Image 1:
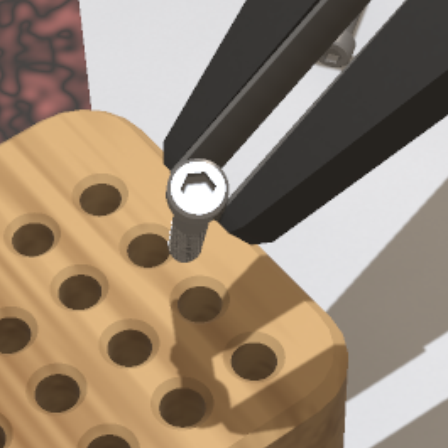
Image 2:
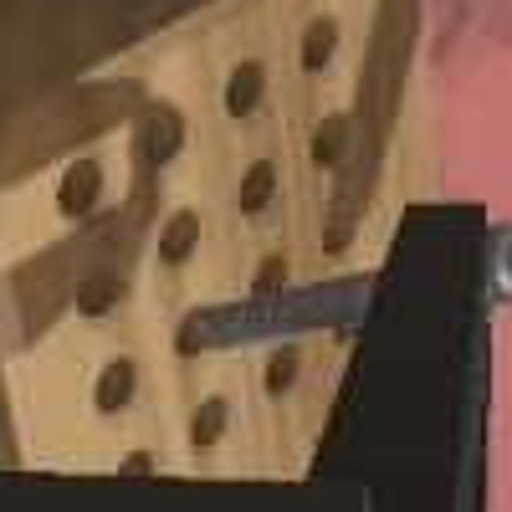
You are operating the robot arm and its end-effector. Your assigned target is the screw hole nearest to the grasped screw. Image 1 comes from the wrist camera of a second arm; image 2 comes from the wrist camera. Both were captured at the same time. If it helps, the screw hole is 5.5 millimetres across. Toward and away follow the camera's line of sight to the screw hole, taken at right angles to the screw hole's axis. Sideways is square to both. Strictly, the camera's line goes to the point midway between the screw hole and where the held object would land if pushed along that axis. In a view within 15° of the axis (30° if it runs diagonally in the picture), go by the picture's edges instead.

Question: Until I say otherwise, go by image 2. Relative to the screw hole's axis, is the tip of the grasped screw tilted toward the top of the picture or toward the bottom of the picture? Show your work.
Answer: Tip at (212, 328)
30 mm back along its center line: (494, 266)
If it were straight, that would be at (490, 445)
The difference has a component of 166.9 px toward the top of the picture
At about 12.66 px/mm, that's 166.9 / 12.66 = 13.2 mm
Its rear end leans asin(13.2 / 30) = 26° that way, so its tip points toward the bottom of the picture
=> down
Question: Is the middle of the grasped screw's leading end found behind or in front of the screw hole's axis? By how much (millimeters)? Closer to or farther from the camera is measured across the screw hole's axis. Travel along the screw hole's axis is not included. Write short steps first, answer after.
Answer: Image 2: tip at (212, 328), screw hole at (105, 293)
Image 1: tip at (184, 246), screw hole at (199, 299)
Let g be the gap along the axis, d the offset away from image 2's camera, and s the offset downward in image 2
s ≈ -1.0 mm
In image 2 it looks 9.7 mm out along the axis: 0.75 g + 0.66 d = 9.7
In image 1 it looks -1.4 mm across the axis (right is positive): -0.98 d + 0.19 s = -1.4
Solving: g = 11.8 mm, d = 1.2 mm
=> 1.2 mm behind
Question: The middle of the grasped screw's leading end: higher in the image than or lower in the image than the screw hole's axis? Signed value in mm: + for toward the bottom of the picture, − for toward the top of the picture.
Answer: -1.0
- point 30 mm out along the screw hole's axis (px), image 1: (189, 139)
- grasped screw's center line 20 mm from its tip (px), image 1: (192, 212)
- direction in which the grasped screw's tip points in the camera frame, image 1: [0.06, 0.23, 0.97]
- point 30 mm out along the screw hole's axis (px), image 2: (362, 405)
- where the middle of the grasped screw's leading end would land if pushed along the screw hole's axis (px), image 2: (117, 286)
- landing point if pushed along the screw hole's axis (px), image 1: (188, 305)
